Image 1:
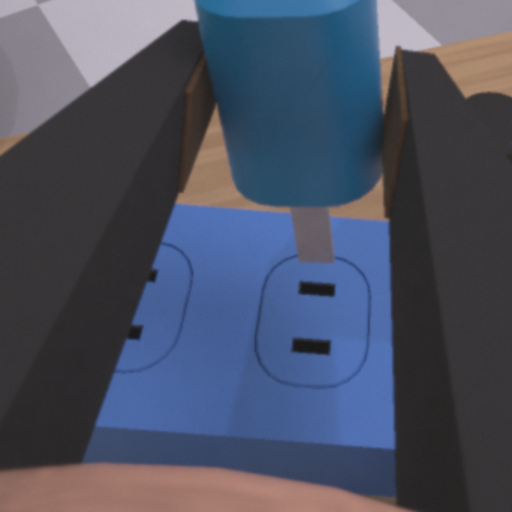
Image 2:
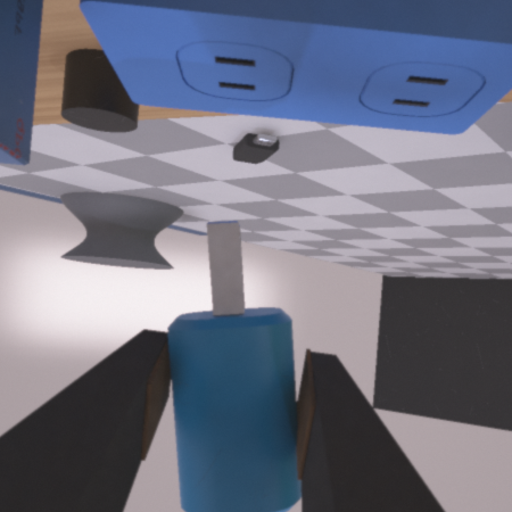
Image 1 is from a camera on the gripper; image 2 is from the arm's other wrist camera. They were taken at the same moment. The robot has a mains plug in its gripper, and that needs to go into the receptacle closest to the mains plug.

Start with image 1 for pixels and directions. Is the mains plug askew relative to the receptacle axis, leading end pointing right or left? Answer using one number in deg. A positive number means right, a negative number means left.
8
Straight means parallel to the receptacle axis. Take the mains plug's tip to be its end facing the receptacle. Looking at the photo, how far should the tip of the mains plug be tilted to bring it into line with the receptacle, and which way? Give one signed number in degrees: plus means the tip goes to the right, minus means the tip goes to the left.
-8°
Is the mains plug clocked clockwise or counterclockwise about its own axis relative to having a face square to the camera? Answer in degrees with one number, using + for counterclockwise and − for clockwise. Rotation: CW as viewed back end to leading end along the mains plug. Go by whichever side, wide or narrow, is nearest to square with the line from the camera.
-12
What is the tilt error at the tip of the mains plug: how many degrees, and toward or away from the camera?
6° toward the camera
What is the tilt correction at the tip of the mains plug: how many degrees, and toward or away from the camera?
6° away from the camera
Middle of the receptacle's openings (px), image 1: [314, 316]
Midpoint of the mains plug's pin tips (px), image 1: [320, 232]
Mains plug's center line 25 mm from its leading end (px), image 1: [307, 134]
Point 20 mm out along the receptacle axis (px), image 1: [318, 265]
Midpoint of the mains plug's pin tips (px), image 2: [224, 223]
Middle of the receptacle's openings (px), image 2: [236, 74]
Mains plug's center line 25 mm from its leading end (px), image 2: [231, 342]
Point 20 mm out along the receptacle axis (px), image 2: [228, 169]
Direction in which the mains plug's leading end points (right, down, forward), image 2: [-0.06, -0.99, -0.09]
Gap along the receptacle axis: 31.1 mm
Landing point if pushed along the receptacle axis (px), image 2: [236, 74]
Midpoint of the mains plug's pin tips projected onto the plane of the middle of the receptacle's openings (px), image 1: [314, 316]
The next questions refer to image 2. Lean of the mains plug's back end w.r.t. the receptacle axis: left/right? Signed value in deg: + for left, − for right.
-8
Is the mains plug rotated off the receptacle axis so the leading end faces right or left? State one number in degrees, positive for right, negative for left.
-8
